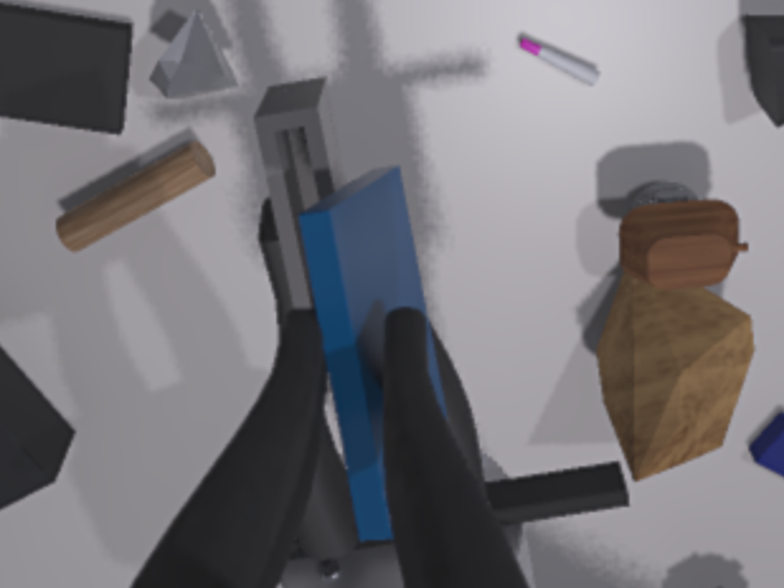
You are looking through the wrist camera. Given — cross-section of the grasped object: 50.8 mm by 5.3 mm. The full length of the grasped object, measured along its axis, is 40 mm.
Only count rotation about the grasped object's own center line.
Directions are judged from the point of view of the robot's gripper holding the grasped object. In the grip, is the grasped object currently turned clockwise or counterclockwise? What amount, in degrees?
Counterclockwise, 11°
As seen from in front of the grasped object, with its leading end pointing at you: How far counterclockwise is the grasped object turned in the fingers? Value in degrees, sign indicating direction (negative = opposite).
-11
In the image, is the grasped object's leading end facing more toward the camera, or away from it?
Away
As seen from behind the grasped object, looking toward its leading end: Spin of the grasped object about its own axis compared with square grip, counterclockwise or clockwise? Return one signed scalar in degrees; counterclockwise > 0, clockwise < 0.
11
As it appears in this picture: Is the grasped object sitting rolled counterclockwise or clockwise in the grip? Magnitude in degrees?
Counterclockwise, 11°
